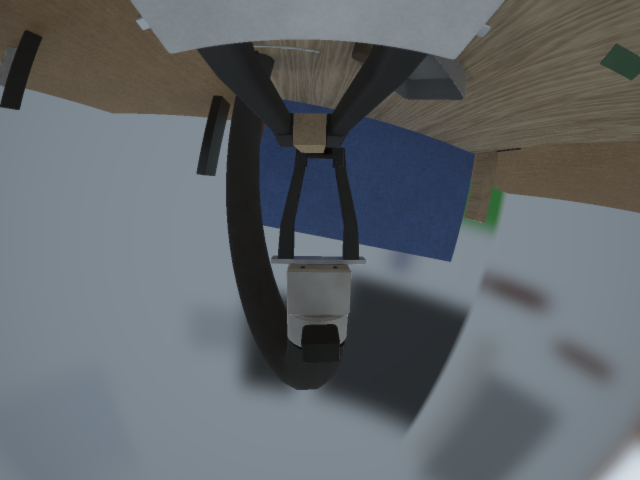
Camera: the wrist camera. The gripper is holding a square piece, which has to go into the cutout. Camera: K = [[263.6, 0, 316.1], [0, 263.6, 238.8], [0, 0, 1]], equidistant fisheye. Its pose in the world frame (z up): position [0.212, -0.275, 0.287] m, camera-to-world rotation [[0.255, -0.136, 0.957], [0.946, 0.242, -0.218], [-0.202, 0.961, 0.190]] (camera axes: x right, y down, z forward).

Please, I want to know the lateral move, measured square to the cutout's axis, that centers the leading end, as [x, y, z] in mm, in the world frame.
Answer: [2.6, 8.7, -1.5]
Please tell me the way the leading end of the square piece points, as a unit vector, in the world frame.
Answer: [0.96, -0.27, -0.07]
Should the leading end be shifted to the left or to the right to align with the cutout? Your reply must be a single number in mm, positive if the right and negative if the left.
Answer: 9.2
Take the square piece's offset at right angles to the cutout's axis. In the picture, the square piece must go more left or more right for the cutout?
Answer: More right
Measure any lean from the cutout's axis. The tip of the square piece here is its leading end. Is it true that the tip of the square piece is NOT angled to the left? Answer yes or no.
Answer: yes
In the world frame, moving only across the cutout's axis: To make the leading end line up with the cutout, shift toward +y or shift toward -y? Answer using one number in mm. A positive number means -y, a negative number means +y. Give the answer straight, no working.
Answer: -8.7
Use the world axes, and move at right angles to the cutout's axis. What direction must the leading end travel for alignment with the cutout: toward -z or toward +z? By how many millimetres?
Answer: 1.5 mm -z
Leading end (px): (312, 142)
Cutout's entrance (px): (321, 143)
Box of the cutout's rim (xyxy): [311, 133, 332, 154]
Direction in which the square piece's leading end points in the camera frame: [0.01, -0.27, 0.96]
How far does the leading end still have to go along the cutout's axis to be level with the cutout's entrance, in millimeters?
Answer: Can't tell exactly when looking along the axis: roughly 10 to 38 mm. A look from the side would help.
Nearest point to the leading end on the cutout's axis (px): (322, 142)
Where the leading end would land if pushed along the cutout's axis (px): (312, 143)
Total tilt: 2°
